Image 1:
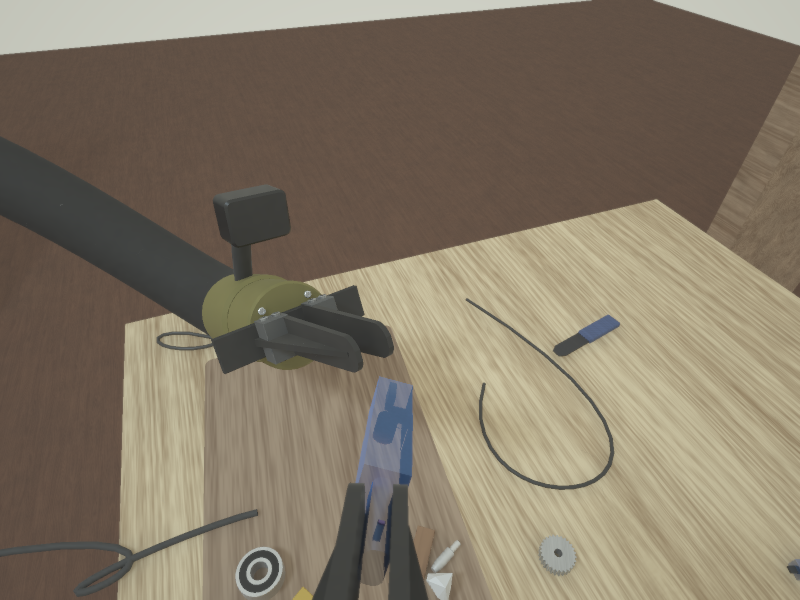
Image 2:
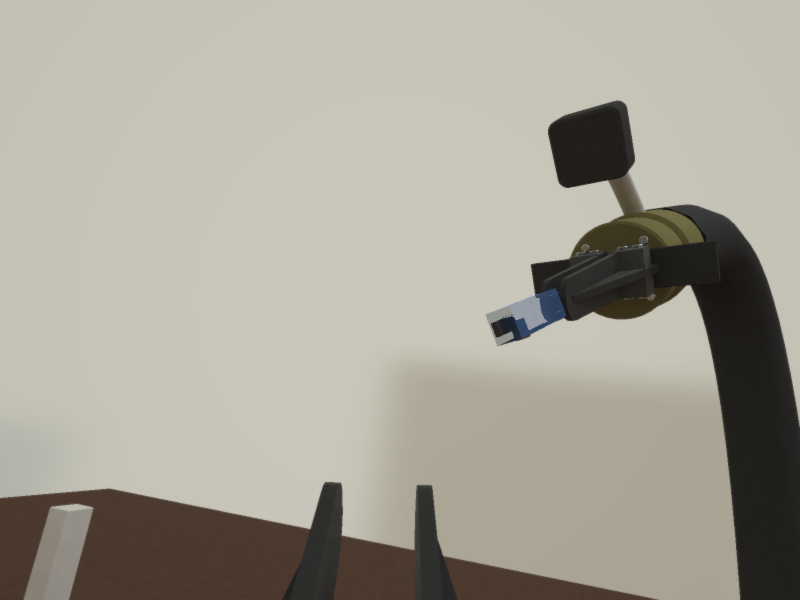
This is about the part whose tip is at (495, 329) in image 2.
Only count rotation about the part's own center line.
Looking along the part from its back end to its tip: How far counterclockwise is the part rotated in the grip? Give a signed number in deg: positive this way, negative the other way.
-14
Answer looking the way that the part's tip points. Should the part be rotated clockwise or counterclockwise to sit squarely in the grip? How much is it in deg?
counterclockwise, 14 degrees
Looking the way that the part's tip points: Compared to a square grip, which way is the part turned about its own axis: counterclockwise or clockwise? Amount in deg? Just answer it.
clockwise, 14 degrees
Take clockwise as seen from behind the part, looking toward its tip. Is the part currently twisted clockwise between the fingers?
yes
